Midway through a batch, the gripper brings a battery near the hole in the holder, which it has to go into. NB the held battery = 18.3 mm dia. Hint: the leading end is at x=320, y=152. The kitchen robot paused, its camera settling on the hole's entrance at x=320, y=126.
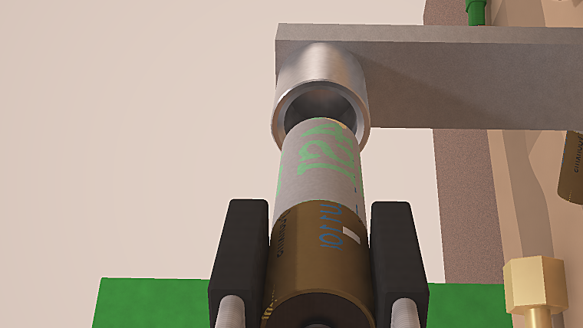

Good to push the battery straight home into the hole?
Yes. It's lined up and straight, so push it straight in.
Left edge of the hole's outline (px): x=283, y=126
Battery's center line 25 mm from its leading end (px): x=319, y=206
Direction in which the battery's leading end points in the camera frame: [0.01, -0.47, 0.88]
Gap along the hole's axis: 15 mm
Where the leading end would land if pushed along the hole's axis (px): x=321, y=126
